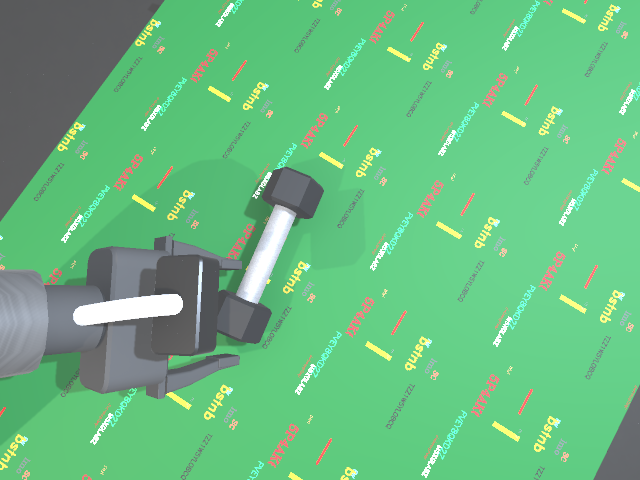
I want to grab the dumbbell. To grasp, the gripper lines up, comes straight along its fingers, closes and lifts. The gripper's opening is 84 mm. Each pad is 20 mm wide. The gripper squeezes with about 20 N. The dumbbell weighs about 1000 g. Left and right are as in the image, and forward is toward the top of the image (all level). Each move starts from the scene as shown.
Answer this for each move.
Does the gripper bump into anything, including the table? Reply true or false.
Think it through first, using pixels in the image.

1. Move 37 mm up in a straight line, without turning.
Path of the gripper's tip: (233, 311) to (225, 313)
Height above the table: 23 mm to 60 mm
Nothing is in the way.
Answer: false

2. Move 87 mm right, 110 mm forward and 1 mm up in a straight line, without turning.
Path of the gripper's tip: (233, 311) to (319, 205)
Height above the table: 23 mm to 24 mm
After 16 mm, a finger hits the dumbbell at (249, 342).
Answer: true

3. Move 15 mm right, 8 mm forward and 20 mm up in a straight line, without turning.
Path of the gripper's tip: (233, 311) to (245, 304)
Height above the table: 23 mm to 43 mm
Nothing is in the way.
Answer: false

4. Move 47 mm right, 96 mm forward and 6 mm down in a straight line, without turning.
Path of the gripper's tip: (233, 311) to (282, 219)
Height above the table: 23 mm to 17 mm
After 16 mm, a finger hits the dumbbell at (246, 340).
Answer: true

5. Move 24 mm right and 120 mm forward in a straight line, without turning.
Path of the gripper's tip: (233, 311) to (259, 196)
Height above the table: 23 mm to 23 mm
After 16 mm, a finger hits the dumbbell at (242, 339).
Answer: true
